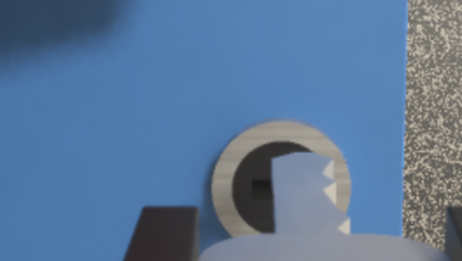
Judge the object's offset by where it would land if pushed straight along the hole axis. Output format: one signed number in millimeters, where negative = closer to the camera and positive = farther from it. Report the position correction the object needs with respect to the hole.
8

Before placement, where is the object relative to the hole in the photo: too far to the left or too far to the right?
It's too far to the right.

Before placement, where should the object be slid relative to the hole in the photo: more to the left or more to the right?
It should be slid more to the left.
